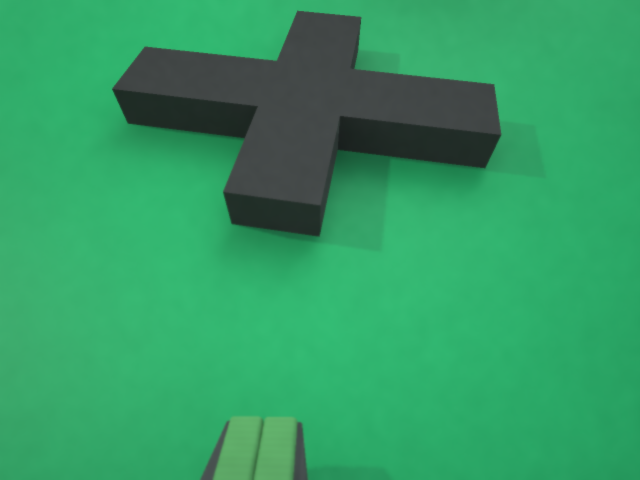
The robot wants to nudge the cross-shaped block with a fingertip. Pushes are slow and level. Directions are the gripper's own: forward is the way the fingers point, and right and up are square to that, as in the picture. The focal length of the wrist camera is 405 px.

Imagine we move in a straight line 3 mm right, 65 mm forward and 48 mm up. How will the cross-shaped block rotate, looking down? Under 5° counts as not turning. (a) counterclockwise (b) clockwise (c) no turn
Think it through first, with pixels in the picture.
The push goes from (265, 449) to (297, 166).
In the picture, it goes mostly up.
The center of mass is at (306, 104).
The push's line passes through the center of mass.
Pushing up, through the center of mass, slides it with almost no turn.
Answer: c
